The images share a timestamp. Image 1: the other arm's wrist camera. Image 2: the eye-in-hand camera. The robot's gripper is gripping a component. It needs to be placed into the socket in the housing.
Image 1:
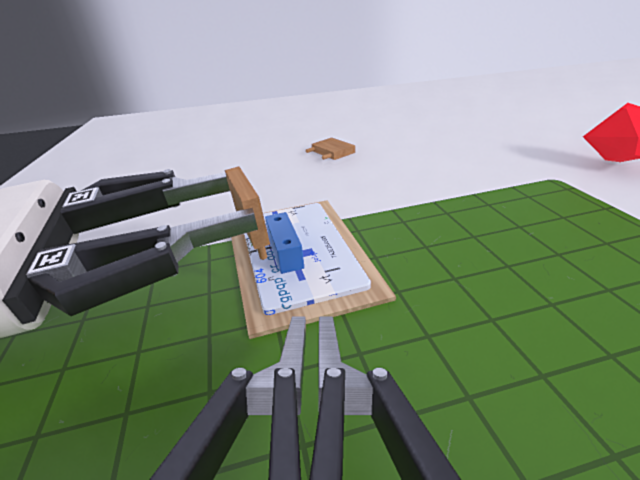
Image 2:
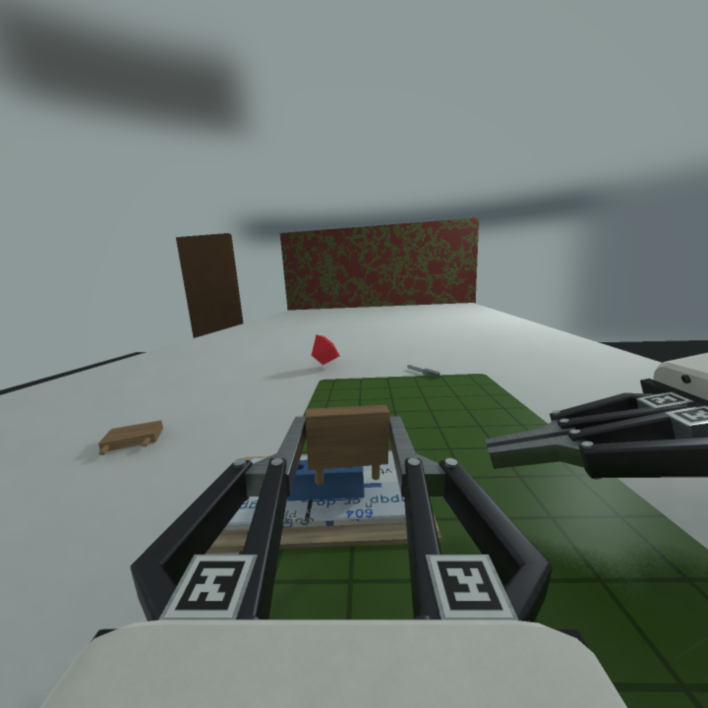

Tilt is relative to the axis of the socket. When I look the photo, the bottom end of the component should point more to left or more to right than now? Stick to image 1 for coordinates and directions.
left

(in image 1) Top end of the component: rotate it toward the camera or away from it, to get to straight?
Away

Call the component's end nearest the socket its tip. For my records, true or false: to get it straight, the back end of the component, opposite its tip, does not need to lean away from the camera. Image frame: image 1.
False

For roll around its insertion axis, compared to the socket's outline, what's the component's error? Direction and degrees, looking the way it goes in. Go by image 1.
Counterclockwise 7°

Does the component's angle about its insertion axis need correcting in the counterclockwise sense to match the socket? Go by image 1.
No.

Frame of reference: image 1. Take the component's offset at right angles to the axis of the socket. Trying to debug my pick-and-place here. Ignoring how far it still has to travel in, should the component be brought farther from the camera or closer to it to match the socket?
Farther

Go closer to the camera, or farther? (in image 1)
Farther.

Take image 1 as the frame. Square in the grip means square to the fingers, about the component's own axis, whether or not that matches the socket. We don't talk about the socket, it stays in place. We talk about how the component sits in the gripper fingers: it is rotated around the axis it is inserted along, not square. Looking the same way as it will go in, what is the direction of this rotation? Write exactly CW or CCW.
CCW

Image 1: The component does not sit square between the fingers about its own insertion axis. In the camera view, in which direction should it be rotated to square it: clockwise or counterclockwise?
Clockwise
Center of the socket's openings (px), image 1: (282, 229)
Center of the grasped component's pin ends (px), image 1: (256, 244)
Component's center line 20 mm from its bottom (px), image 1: (249, 217)
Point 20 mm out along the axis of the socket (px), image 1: (278, 203)
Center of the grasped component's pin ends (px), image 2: (347, 480)
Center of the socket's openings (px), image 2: (324, 465)
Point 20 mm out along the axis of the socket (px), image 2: (322, 437)
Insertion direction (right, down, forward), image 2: [0.05, 0.97, 0.23]
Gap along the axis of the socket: 2.6 mm
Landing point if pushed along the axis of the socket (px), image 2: (348, 484)
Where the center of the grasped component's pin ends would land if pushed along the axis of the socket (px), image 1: (257, 247)
